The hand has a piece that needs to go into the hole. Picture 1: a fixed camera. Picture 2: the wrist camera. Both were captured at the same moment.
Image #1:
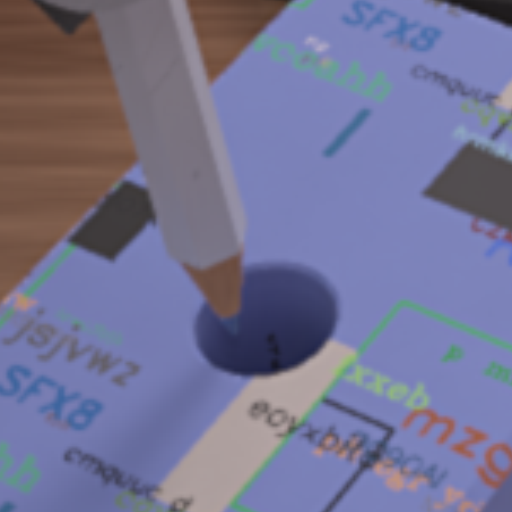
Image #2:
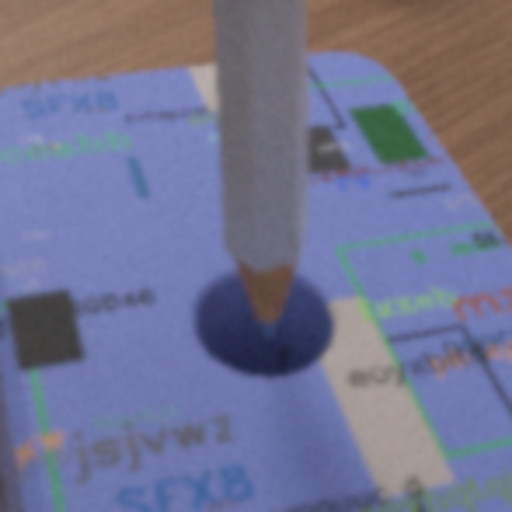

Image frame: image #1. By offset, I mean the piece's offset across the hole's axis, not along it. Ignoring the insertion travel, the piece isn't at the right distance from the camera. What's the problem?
It's too close to the camera.

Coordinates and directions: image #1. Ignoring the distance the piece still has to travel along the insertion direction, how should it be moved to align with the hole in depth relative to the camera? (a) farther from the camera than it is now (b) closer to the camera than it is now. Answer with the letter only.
a

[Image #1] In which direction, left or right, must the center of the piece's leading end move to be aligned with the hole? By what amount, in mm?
right, 2.8 mm
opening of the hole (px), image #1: [264, 318]
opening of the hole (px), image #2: [265, 319]
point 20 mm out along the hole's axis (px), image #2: [285, 138]
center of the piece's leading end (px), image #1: [234, 330]
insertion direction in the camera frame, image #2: [-0.10, 0.88, 0.47]
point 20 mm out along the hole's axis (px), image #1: [229, 156]

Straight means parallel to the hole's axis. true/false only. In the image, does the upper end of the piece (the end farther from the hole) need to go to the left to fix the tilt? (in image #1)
false

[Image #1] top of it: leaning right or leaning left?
left
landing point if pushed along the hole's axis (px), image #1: [236, 339]
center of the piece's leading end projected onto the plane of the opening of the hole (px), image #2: [267, 346]
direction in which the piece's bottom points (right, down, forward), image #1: [0.12, 0.80, 0.58]

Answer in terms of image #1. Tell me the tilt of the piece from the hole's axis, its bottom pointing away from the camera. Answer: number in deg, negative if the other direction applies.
-5.4
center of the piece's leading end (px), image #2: [268, 336]

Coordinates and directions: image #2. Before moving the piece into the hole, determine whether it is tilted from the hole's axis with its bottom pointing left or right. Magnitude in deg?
right, 5.9°
